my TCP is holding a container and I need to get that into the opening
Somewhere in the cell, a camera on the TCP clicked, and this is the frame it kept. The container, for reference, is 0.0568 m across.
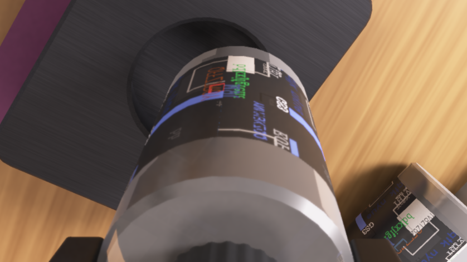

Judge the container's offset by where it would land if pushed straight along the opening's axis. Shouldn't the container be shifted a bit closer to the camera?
Yes
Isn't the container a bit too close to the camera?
No
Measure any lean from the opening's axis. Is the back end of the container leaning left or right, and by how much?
Left, 12°
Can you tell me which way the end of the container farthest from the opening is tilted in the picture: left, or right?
Left
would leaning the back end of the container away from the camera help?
yes
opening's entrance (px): [203, 91]
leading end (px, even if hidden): [237, 113]
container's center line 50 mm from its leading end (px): [232, 180]
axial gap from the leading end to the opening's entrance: 0.0246 m
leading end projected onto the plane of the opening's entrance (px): [226, 91]
